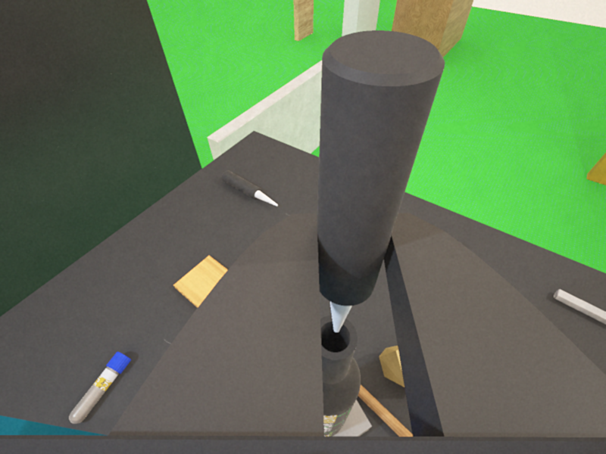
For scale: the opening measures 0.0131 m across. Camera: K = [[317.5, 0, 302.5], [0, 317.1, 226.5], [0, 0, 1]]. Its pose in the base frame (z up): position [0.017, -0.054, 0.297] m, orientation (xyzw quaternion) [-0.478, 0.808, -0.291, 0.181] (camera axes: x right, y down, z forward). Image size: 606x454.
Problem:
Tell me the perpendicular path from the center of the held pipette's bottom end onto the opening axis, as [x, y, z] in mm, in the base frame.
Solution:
[3.3, -2.5, 0.0]
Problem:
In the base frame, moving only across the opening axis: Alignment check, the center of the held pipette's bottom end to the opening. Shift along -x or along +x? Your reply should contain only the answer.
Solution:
+x
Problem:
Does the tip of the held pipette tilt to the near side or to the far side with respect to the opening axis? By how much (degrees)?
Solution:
0.0 deg
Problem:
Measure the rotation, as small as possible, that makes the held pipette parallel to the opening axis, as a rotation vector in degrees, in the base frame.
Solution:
[0, 0, 0]
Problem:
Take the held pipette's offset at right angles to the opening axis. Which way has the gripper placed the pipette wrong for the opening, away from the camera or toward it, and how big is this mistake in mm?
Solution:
Toward the camera, 4.1 mm.
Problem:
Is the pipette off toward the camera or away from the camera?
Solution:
toward the camera
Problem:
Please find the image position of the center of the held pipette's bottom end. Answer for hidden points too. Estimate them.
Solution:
[336, 329]
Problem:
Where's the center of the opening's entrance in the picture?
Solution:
[334, 336]
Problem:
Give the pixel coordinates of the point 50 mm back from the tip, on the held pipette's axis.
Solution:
[350, 248]
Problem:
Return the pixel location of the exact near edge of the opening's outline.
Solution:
[331, 352]
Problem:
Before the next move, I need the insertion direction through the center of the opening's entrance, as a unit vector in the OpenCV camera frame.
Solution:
[0.01, 0.64, 0.76]
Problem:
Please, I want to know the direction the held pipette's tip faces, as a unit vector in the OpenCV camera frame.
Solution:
[0.01, 0.64, 0.76]
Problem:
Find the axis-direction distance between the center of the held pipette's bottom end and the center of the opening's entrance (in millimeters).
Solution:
17.2 mm
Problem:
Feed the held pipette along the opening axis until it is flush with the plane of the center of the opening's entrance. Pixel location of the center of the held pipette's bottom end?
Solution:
[333, 346]
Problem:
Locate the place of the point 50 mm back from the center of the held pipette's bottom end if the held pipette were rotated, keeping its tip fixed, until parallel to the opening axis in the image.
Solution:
[350, 248]
